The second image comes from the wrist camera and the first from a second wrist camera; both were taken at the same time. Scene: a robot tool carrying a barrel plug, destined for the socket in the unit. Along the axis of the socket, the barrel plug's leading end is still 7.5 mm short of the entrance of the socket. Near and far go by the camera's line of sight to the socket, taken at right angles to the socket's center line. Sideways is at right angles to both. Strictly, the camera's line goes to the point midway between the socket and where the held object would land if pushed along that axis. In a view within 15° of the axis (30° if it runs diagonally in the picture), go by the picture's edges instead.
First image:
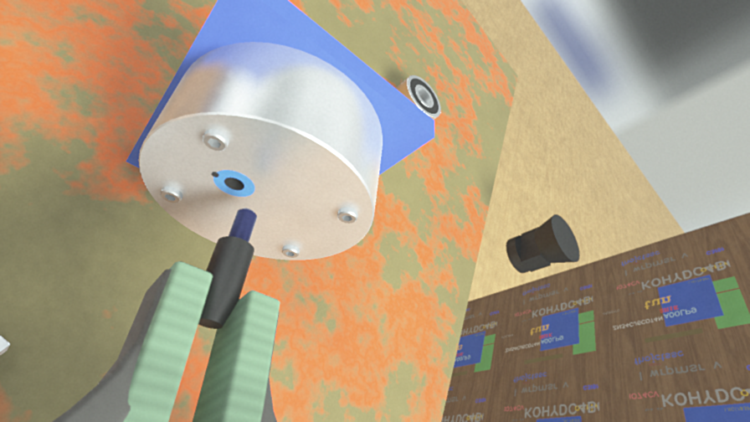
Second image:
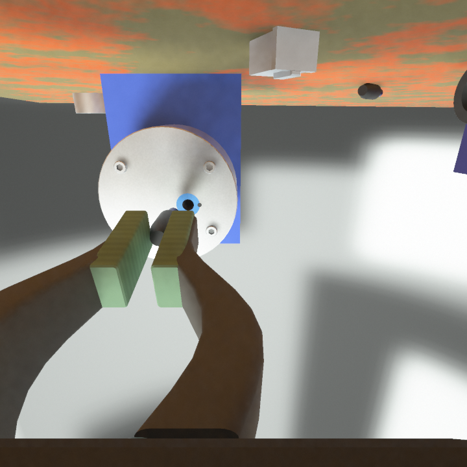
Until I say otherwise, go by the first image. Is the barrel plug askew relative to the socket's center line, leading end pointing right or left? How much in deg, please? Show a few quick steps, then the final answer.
Leading end at (248, 212)
30 mm back along its center line: (211, 316)
If it were straight, that would be at (212, 316)
The difference has a component of 0.5 px left
At about 4.51 px/mm, that's 0.5 / 4.51 = 0.1 mm
Its back end leans asin(0.1 / 30) = 0° that way
So: 0°
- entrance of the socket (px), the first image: (234, 183)
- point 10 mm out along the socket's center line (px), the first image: (223, 212)
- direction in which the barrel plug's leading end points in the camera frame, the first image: [0.10, -0.80, 0.59]
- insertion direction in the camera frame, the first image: [0.10, -0.80, 0.59]
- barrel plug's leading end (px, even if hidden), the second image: (173, 212)
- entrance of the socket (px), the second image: (188, 204)
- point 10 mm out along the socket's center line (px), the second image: (185, 210)
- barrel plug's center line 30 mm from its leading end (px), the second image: (159, 236)
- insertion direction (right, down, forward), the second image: [0.00, -0.37, 0.93]
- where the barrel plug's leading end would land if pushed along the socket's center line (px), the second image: (176, 208)
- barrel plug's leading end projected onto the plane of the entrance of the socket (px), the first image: (255, 191)
